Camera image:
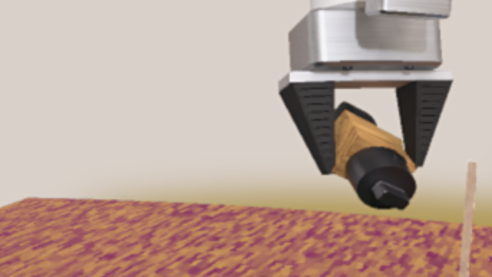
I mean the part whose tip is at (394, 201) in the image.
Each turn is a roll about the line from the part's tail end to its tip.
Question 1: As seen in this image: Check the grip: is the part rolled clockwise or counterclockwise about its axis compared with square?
Clockwise
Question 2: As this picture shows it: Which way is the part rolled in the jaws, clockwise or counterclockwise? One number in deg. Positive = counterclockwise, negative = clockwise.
-30
